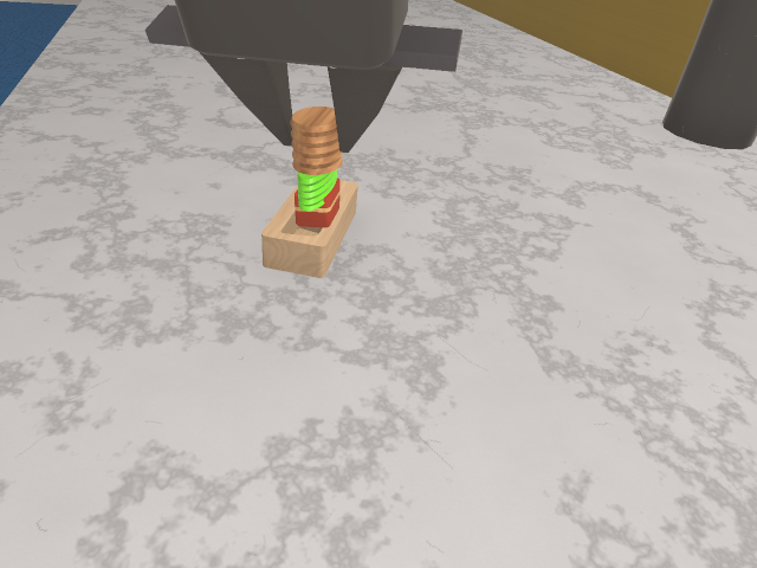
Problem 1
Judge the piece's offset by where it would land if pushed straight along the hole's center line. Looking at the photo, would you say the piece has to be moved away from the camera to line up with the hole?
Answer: No
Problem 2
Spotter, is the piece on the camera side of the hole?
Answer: No
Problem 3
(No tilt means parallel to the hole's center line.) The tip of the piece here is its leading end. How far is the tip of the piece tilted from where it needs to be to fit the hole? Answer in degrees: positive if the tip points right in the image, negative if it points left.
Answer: +3°
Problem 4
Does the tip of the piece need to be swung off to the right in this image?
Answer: No.
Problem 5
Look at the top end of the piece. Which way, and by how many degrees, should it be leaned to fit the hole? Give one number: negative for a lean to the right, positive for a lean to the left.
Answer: -3°
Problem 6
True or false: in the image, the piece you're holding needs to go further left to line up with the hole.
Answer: True
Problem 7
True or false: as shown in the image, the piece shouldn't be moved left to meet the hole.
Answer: False
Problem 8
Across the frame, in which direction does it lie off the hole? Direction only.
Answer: right
